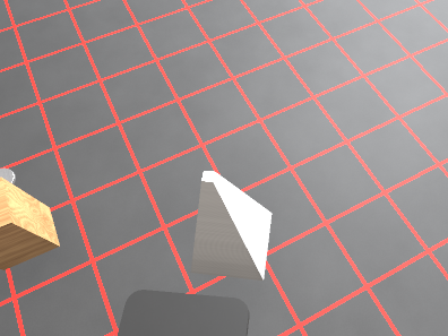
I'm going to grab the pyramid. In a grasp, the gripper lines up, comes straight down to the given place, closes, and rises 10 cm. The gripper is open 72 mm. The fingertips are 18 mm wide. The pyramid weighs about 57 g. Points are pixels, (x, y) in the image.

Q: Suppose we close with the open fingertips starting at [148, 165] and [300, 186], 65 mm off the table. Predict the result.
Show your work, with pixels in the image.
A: Way in: clear.
The fingers overlap it by 18 mm from their tips.
Width at the pads: 13 mm
Once gripped, the pads press on it about 15° from head-on.
Weight: about 57 g
Center of mass: [228, 229], 4 mm horizontally from the middle of where it's gripped
The pads can hold that.
Answer: It's held firmly, and lifts cleanly.
